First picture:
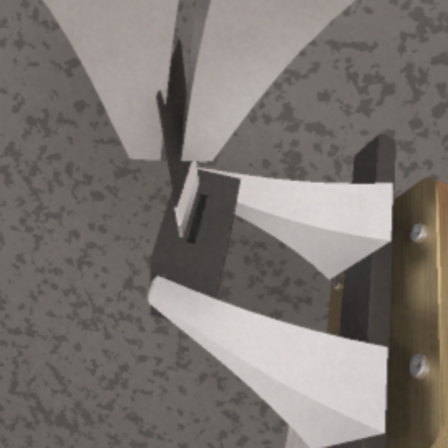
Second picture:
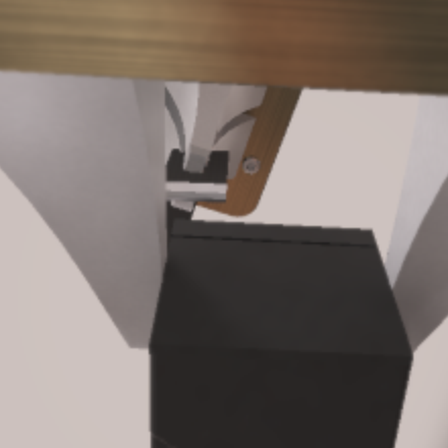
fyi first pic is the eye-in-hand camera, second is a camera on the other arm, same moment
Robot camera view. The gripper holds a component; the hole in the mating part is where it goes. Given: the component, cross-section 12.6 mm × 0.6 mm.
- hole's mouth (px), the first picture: (197, 217)
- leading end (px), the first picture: (189, 209)
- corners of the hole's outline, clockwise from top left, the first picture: (200, 193), (207, 194), (194, 243), (187, 241)
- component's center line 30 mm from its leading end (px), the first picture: (174, 104)
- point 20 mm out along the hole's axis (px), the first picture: (202, 168)
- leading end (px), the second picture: (189, 199)
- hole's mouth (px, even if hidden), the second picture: (269, 273)
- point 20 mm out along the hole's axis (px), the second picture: (266, 215)
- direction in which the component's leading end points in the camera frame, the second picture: [0.00, 0.41, -0.91]
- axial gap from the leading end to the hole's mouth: 24 mm
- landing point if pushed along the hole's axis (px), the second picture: (178, 267)
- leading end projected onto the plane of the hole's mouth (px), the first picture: (185, 267)
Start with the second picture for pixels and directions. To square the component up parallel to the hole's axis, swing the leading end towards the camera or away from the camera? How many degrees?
away, 7°
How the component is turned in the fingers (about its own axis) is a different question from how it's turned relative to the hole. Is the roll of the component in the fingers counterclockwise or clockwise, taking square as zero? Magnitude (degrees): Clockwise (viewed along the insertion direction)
clockwise, 16°
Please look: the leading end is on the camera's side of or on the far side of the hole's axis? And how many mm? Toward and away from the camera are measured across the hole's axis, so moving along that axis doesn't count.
0 mm
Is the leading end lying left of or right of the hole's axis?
left
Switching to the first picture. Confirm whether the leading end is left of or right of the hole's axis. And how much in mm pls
left, 2 mm
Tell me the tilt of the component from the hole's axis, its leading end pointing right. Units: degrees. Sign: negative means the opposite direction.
7
